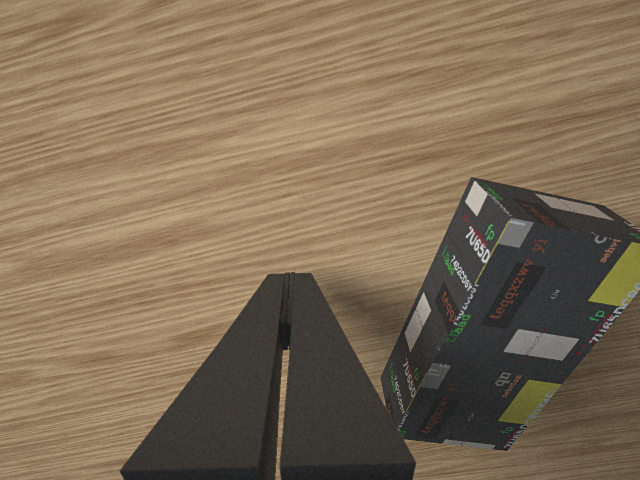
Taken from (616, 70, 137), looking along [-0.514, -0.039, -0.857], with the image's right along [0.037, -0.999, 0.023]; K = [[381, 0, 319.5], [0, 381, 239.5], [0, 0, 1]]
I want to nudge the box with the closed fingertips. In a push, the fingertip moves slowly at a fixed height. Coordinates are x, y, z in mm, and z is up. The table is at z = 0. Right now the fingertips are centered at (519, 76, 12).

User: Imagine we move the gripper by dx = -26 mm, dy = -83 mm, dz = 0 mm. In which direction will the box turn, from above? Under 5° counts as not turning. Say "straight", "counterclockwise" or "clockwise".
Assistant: counterclockwise
